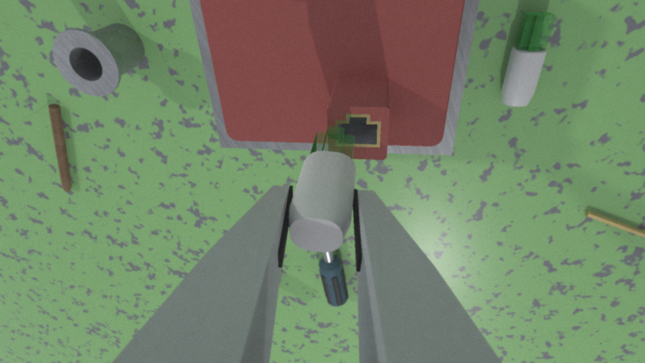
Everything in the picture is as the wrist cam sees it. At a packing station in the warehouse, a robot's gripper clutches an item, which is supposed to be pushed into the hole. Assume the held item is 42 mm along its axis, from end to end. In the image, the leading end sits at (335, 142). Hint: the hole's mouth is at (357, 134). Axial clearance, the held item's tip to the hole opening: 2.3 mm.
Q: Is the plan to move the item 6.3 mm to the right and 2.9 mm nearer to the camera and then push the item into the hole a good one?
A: No. Turn the item 4° anticlockwise, as seen from its rear end. Then make that move, and guide it straight in.
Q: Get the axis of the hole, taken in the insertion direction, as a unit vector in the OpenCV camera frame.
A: [0.13, -0.57, 0.81]
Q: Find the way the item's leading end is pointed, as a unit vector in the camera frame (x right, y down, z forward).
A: [0.13, -0.57, 0.81]
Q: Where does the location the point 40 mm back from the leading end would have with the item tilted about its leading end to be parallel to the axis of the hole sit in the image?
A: (316, 230)
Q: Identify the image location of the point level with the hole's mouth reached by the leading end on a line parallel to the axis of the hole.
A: (336, 139)
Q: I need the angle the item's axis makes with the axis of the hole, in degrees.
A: 0°
